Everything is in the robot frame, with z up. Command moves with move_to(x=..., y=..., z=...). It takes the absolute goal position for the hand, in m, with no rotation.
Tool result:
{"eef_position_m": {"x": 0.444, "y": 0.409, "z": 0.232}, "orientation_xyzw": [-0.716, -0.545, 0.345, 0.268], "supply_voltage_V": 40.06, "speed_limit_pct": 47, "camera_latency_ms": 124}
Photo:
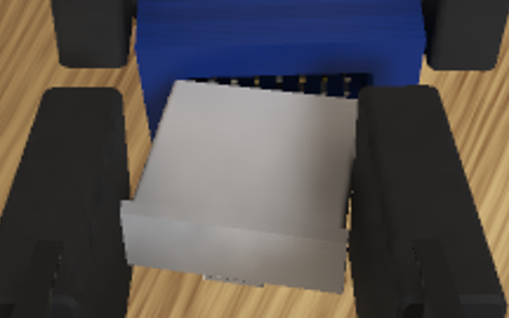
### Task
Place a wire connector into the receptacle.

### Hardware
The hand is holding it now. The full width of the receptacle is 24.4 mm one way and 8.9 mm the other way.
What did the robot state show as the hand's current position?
{"x": 0.444, "y": 0.409, "z": 0.232}
